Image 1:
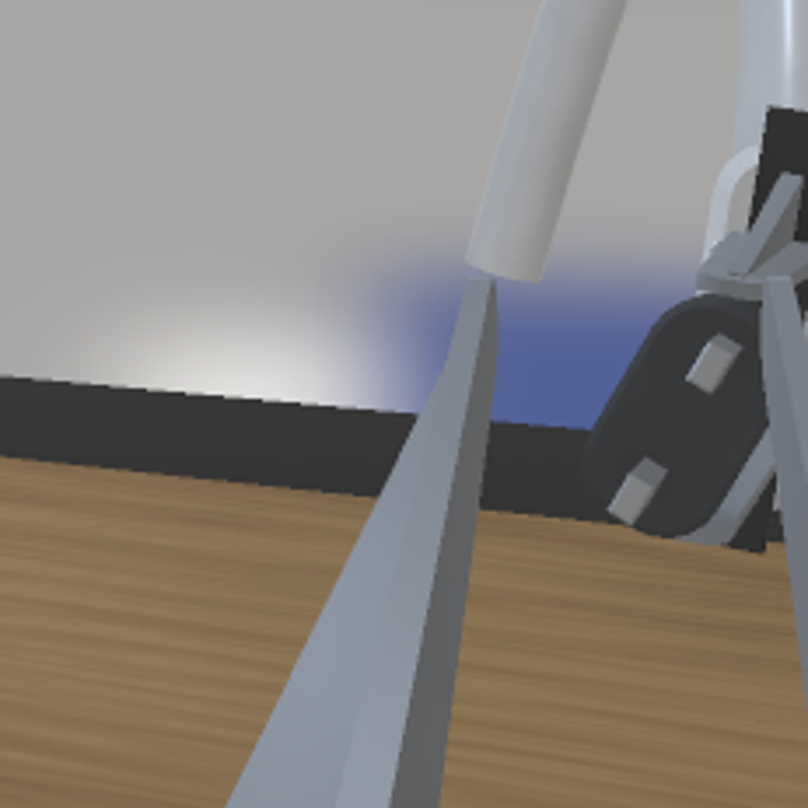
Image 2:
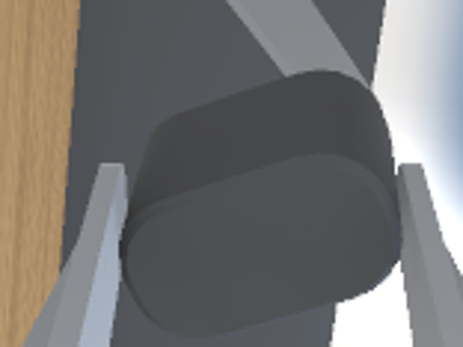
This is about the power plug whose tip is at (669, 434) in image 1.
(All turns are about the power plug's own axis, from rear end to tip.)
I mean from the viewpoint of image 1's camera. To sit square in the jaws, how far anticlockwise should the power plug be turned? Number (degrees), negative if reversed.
21
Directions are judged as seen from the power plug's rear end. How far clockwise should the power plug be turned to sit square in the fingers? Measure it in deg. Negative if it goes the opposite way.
21
